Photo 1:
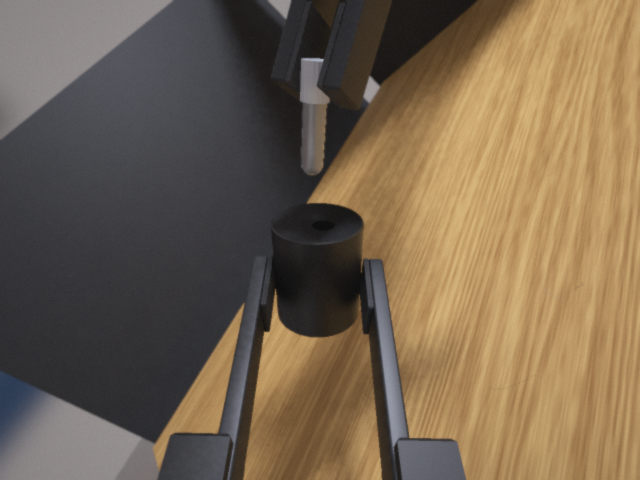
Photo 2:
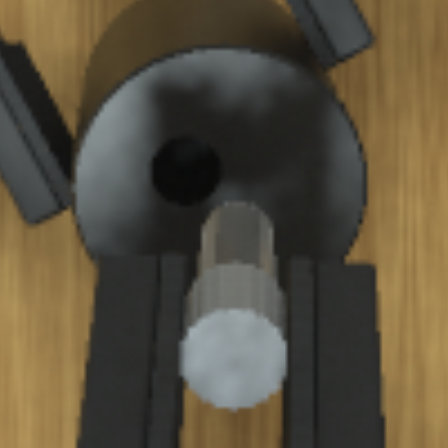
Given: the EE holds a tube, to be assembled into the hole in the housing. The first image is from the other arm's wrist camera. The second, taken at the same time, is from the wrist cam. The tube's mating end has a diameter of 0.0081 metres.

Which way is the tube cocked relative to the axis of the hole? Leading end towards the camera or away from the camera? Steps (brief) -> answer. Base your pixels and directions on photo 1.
If it were straight, the tube would be seen about 72° from end-on
It's seen about 69° from end-on
Its rear end leans 72 - 69 = 3° towards the camera, so its leading end points away from the camera
Answer: away
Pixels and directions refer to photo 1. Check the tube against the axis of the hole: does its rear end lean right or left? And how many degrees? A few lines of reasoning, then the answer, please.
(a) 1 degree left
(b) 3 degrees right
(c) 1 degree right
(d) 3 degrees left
Leading end at [311, 173]
30 mm back along its center line: [315, 89]
If it were straight, that would be at [310, 89]
The difference has a component of 5.1 px right
At about 2.94 px/mm, that's 5.1 / 2.94 = 1.7 mm
Its rear end leans asin(1.7 / 30) = 3° that way, so its leading end points left
Answer: b
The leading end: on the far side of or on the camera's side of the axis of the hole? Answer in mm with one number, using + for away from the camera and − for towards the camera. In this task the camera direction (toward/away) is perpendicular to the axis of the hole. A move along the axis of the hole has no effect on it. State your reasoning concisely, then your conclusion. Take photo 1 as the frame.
Photo 1: leading end at [311, 173], hole at [323, 225]
Photo 2: leading end at [238, 226], hole at [185, 171]
Let g be the gap along the axis, d the offset away from photo 1's camera, and s the offset to the right in photo 1
s ≈ -4.4 mm
In photo 1 it looks 19.7 mm out along the axis: 0.89 g + 0.45 d + 0.01 s = 19.7
In photo 2 it looks 7.0 mm out along the axis: 0.29 g + 0.87 d + 0.39 s = 7.0
Solving: g = 20.6 mm, d = 3.2 mm
Answer: 3.2
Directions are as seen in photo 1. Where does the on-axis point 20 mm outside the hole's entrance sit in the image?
[323, 177]
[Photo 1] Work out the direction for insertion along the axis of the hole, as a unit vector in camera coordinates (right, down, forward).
[0.01, 0.88, 0.48]
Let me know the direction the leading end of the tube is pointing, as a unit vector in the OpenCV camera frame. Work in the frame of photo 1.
[-0.05, 0.85, 0.52]
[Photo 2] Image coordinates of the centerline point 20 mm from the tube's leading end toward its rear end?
[236, 286]
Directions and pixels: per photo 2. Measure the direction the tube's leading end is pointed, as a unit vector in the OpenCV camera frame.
[0.02, -0.29, 0.96]
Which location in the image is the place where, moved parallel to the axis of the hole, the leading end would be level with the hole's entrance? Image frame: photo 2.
[228, 175]
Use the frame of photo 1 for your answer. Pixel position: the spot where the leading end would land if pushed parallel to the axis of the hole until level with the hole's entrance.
[312, 221]
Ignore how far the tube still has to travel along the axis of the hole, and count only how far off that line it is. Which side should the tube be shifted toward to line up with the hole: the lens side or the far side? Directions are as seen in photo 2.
the lens side
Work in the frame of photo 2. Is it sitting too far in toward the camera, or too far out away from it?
Too far out away from it
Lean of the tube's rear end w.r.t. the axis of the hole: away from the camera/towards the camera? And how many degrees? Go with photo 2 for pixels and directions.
1 degree towards
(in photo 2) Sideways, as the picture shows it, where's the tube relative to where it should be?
Too far right
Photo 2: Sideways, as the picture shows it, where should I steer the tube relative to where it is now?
Further left
